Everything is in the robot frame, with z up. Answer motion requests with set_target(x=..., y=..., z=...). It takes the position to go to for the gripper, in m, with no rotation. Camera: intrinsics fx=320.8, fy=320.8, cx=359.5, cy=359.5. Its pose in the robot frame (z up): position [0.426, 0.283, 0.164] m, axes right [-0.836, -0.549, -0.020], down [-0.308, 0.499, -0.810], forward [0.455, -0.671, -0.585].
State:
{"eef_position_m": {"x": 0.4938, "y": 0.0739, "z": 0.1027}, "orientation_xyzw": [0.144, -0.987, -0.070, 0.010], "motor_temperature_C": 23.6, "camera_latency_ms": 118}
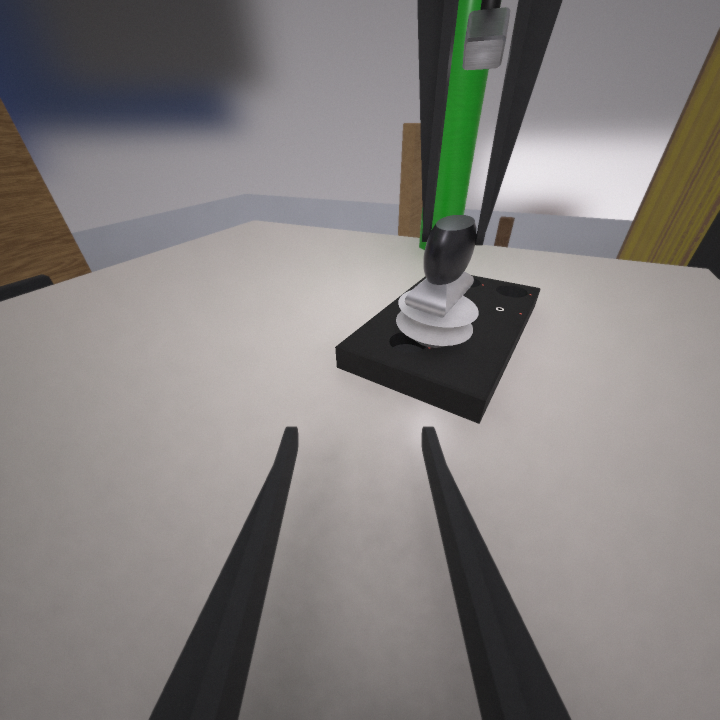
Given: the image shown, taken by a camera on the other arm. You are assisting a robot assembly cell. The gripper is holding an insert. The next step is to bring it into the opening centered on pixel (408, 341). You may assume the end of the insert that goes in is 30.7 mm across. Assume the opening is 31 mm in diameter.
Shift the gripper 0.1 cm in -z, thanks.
set_target(x=0.4938, y=0.0739, z=0.1017)
